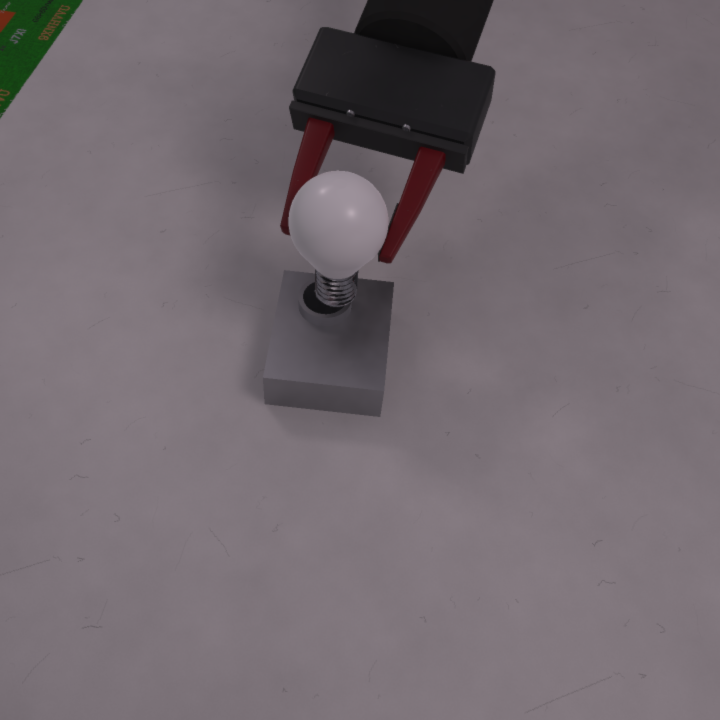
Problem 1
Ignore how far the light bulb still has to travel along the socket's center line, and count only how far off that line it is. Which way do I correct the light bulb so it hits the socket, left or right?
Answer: left
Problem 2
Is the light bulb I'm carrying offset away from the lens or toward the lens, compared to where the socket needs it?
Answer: It's offset away from the lens.
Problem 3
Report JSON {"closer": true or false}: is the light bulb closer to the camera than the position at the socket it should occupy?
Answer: {"closer": false}
